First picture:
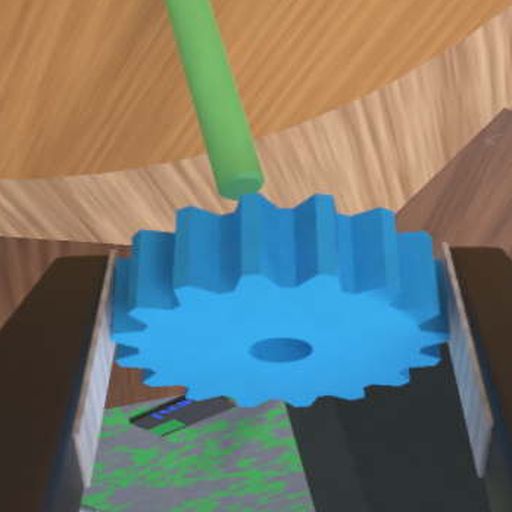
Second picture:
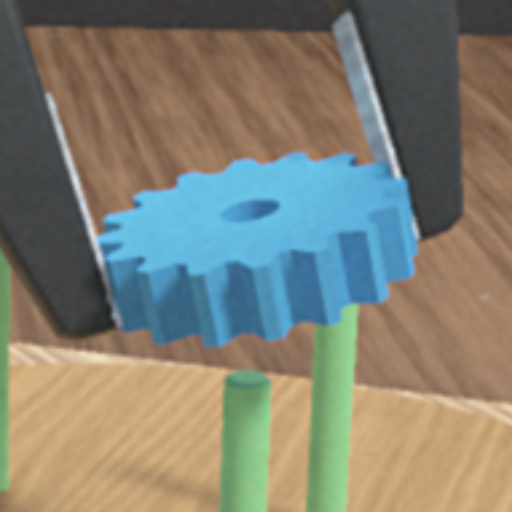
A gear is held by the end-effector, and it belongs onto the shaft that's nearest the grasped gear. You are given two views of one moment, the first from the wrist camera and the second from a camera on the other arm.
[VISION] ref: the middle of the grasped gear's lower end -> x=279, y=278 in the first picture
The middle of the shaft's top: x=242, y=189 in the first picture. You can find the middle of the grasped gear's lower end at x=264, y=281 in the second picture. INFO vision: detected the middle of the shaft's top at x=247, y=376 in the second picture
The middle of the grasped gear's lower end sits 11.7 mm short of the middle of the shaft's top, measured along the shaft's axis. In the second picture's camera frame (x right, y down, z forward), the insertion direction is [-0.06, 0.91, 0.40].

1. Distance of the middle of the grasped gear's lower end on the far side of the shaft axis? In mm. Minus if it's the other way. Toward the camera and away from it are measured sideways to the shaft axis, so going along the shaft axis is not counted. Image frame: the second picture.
-0.5

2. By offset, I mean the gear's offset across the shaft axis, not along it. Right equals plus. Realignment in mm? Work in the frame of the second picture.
-1.4 mm

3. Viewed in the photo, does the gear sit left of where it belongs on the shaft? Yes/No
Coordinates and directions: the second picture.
No

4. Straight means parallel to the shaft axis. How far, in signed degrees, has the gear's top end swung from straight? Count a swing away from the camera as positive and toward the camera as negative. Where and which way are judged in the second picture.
-5°

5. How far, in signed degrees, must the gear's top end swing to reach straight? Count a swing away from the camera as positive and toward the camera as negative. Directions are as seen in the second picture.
+5°
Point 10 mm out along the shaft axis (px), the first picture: x=264, y=263
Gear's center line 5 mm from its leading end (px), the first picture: x=280, y=319
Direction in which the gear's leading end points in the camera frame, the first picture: [-0.03, -0.88, 0.48]
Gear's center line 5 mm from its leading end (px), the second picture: x=256, y=240
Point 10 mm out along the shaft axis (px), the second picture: x=251, y=293
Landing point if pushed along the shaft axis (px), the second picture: x=260, y=378
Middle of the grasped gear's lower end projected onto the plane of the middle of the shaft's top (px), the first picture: x=253, y=191

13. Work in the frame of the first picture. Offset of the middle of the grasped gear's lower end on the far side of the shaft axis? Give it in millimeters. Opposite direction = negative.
1.0

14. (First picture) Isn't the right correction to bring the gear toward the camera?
Yes
